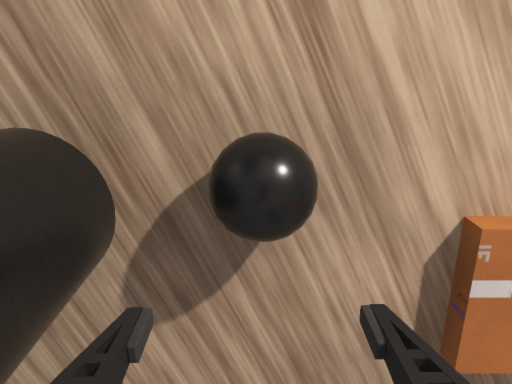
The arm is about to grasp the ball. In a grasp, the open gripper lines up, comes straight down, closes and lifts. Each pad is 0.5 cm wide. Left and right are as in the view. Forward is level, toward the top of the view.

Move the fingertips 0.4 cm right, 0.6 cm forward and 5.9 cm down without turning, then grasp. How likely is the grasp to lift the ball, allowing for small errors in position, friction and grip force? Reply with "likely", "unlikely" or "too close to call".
unlikely

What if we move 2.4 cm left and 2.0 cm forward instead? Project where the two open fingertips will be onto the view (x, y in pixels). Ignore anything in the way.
(44, 241) and (264, 238)

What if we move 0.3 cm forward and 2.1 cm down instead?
(169, 262) and (342, 260)

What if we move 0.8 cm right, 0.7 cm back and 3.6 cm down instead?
(204, 268) and (354, 266)

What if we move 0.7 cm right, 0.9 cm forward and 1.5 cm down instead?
(189, 254) and (373, 251)

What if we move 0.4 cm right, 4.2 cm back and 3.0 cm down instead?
(195, 365) and (339, 363)

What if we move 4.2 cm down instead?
(182, 242) and (328, 240)
